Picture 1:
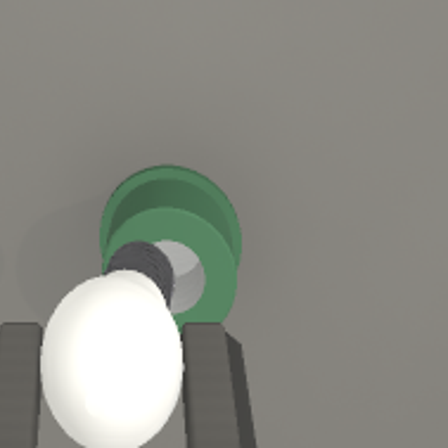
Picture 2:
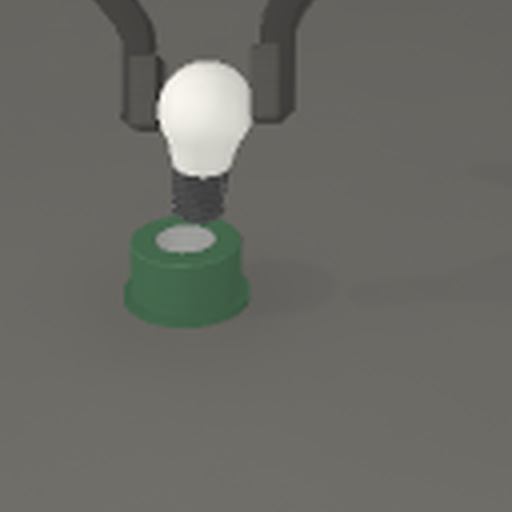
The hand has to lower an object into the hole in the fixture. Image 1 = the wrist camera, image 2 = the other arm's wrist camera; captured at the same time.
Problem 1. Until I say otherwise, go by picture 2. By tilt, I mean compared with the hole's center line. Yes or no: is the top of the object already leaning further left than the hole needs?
no
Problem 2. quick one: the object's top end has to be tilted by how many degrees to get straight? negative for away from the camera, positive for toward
-7°
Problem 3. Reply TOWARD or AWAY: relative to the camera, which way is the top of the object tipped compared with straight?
TOWARD
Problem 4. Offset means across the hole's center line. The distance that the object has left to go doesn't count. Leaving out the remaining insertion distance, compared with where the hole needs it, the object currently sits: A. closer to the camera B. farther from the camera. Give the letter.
A
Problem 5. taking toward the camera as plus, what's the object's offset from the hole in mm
+7 mm
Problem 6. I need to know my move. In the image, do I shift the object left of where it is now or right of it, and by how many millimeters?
Left of it, 3 mm
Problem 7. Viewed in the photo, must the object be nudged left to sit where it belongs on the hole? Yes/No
Yes
